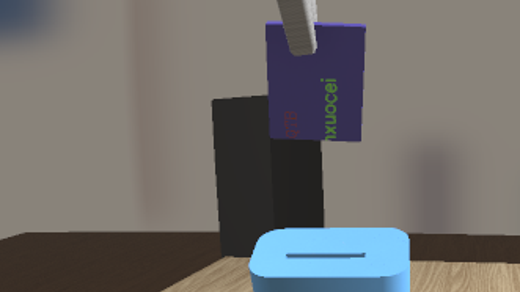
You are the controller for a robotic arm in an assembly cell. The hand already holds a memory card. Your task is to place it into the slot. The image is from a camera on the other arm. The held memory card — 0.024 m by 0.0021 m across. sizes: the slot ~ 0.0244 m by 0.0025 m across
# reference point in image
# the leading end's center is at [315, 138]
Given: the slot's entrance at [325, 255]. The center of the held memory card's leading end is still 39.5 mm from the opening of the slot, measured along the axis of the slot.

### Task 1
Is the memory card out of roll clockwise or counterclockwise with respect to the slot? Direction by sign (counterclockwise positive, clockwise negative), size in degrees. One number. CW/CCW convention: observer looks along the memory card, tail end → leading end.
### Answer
1.2

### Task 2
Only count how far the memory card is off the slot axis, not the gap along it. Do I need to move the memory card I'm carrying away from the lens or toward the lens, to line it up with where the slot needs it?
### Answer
I need to move it away from the lens.

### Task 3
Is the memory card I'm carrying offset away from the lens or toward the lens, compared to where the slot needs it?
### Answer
It's offset toward the lens.

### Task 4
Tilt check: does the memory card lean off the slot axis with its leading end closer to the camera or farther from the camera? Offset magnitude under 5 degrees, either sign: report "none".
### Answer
farther

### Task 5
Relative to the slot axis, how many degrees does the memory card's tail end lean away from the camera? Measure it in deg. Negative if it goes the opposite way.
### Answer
-7.0

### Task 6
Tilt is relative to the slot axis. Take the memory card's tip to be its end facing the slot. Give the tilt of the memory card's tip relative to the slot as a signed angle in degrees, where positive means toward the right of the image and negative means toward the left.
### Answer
-4.9°

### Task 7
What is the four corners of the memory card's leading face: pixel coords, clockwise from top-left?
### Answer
[271, 135], [361, 139], [360, 142], [269, 138]

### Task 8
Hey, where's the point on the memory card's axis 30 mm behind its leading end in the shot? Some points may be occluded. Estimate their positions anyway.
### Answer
[315, 31]

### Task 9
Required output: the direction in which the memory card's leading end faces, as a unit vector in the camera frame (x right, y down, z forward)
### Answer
[0.00, 0.76, 0.65]

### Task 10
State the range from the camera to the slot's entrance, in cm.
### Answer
18.2 cm

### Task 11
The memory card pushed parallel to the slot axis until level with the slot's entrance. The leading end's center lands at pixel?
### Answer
[327, 262]

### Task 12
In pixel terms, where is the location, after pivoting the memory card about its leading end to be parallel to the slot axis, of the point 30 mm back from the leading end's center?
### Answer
[304, 27]
